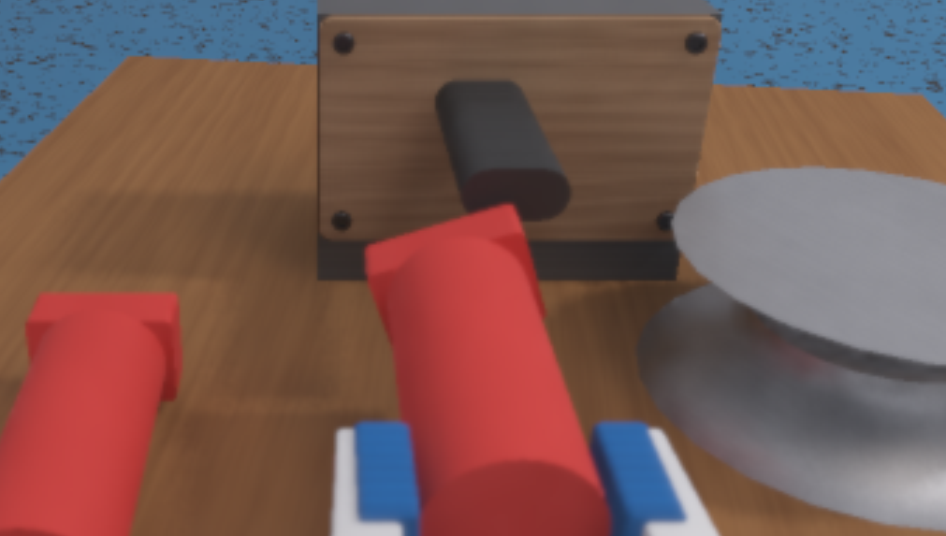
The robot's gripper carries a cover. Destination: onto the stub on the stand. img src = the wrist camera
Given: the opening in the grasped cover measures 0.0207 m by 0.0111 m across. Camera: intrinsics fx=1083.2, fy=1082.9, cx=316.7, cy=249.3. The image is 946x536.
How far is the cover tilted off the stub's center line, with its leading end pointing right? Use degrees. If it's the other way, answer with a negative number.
0.0

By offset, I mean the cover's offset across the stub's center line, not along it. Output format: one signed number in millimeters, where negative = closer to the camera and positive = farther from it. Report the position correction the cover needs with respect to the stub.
-9.0

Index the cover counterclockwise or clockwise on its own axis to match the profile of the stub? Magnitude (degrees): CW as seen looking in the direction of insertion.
clockwise, 18.9°

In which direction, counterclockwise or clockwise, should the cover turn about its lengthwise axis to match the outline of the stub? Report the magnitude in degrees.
clockwise, 18.9°

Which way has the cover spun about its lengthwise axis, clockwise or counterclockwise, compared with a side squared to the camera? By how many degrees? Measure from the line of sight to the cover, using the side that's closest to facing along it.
counterclockwise, 4.3°

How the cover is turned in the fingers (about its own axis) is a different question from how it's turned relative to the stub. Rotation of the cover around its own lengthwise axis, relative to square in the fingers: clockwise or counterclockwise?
counterclockwise
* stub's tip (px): [516, 195]
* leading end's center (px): [450, 266]
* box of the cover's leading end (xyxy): [363, 201, 536, 328]
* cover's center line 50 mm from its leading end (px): [488, 432]
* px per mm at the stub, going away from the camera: 4.9
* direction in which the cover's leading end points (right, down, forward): [0.00, -0.46, 0.89]
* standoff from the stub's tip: 2.5 mm
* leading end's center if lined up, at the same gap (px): [518, 201]
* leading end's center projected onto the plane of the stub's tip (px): [449, 260]
